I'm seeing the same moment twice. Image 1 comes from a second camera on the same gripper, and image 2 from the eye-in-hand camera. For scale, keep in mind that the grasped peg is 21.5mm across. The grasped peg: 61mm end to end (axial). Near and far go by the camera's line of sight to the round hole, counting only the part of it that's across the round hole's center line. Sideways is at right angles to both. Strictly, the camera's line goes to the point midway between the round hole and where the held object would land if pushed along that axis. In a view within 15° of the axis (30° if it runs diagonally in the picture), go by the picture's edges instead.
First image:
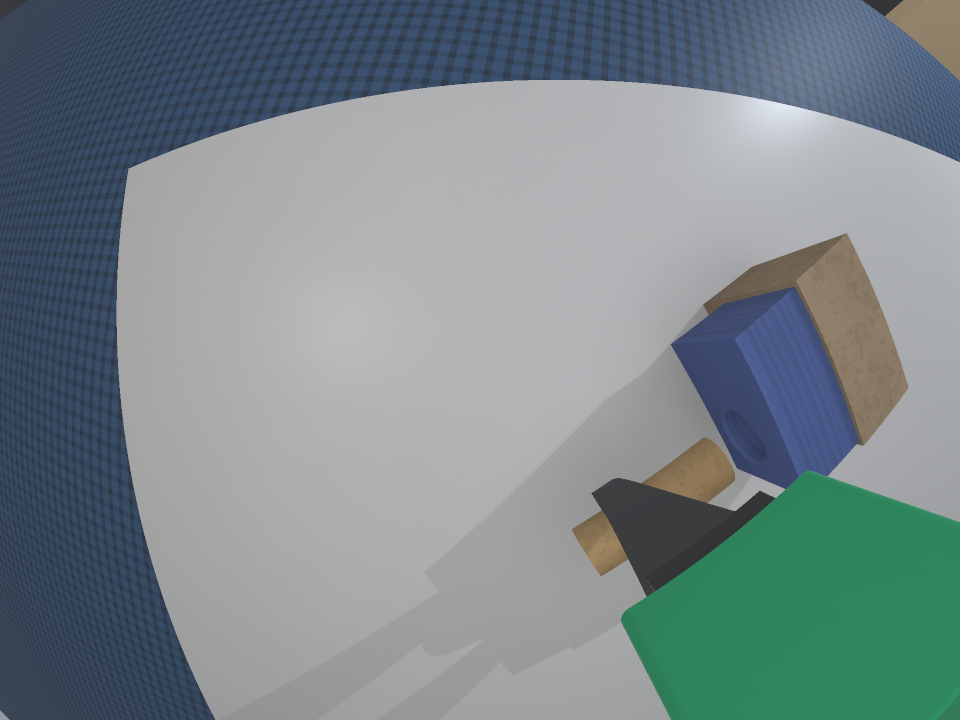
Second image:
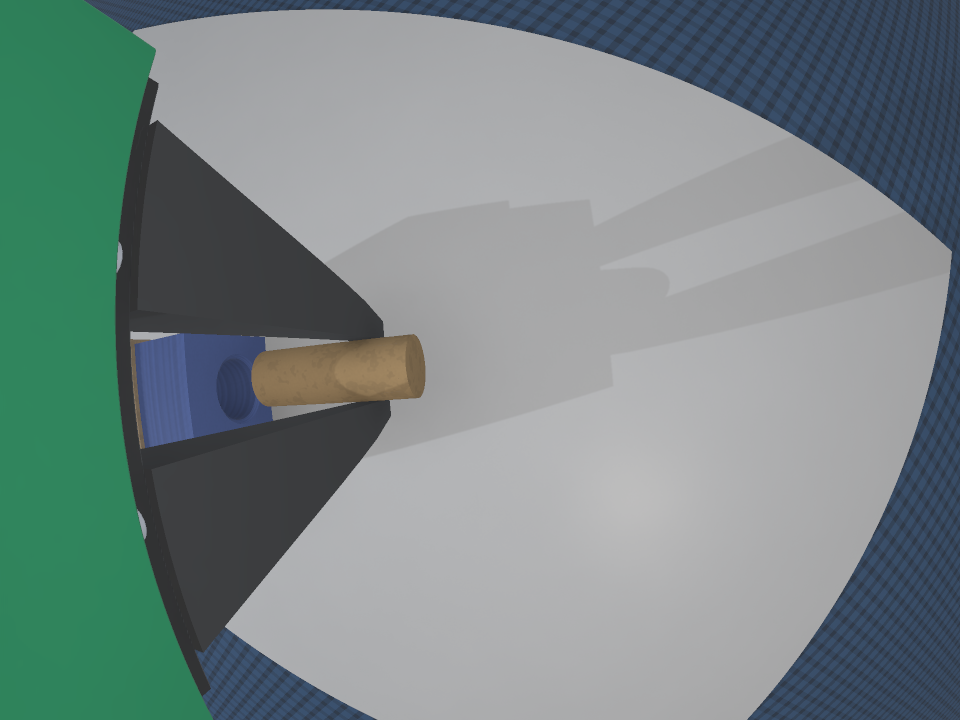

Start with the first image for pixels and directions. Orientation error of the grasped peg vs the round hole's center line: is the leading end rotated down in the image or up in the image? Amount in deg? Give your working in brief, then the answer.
Leading end at (717, 460)
50 mm back along its center line: (612, 536)
If it were straight, that would be at (613, 538)
The difference has a component of 2.1 px up in the image
At about 2.59 px/mm, that's 2.1 / 2.59 = 0.8 mm
Its rear end leans asin(0.8 / 50) = 1° that way, so its leading end points down in the image
=> Down, 1°

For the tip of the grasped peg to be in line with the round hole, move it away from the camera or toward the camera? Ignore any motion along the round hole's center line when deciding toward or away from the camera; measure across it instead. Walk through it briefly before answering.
The first image: leading end at (717, 460), round hole at (743, 437)
The second image: leading end at (268, 378), round hole at (239, 388)
Let g be the gap along the axis, d the offset away from the first image's camera, and s the offset downward in the first image
s ≈ 0.3 mm
In the first image it looks 13.0 mm out along the axis: 0.93 g + 0.37 d = 13.0
In the second image it looks -2.8 mm across the axis (down is positive): -0.49 d - 0.87 s = -2.8
Solving: g = 11.9 mm, d = 5.2 mm
=> Toward
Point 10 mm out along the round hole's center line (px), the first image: (724, 453)
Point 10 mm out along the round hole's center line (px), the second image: (258, 387)
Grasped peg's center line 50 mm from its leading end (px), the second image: (385, 368)
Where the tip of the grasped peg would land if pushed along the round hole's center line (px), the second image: (245, 381)
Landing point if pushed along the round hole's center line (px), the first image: (739, 441)
